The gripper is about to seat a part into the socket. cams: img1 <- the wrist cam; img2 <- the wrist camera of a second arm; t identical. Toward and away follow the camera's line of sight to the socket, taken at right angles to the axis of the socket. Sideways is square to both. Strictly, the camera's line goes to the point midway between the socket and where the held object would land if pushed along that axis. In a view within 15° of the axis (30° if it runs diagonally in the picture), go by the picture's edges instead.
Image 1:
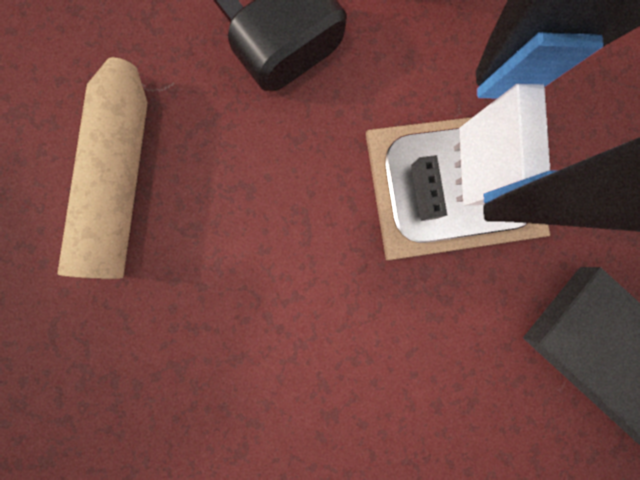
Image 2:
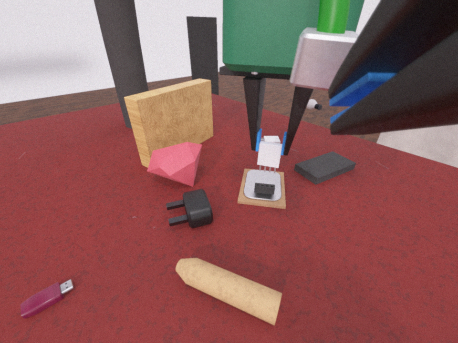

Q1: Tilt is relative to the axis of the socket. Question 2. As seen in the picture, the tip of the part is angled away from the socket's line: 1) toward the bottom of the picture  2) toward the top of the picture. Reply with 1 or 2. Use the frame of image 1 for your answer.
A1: 2
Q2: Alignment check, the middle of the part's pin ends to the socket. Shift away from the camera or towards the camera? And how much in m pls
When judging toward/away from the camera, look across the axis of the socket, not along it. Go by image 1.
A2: Away, 0.0006 m
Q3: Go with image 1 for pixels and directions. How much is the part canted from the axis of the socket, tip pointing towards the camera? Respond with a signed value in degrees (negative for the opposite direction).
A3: 1
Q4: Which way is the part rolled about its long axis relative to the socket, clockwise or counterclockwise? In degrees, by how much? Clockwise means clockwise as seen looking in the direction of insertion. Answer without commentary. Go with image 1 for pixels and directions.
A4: Clockwise, 7°
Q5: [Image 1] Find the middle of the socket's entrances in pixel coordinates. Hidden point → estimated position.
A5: (433, 186)
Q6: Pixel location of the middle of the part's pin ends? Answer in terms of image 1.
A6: (457, 174)
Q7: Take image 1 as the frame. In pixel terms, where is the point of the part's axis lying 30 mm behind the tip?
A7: (528, 137)
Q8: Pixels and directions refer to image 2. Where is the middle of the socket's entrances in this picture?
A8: (264, 185)
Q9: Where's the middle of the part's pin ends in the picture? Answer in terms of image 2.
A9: (267, 171)
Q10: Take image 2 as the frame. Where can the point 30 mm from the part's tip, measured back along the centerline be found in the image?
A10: (270, 145)
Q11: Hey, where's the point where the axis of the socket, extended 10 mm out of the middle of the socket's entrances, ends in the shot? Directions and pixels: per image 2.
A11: (265, 177)
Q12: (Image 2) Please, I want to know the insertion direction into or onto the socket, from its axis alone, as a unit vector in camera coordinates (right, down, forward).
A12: [0.00, 0.83, 0.56]
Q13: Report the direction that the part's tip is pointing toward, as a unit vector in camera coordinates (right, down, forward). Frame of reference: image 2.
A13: [-0.02, 0.84, 0.54]
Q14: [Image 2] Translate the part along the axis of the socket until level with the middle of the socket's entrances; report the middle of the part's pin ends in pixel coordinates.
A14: (265, 185)
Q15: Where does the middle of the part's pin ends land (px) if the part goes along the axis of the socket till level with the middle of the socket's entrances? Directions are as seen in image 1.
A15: (433, 188)
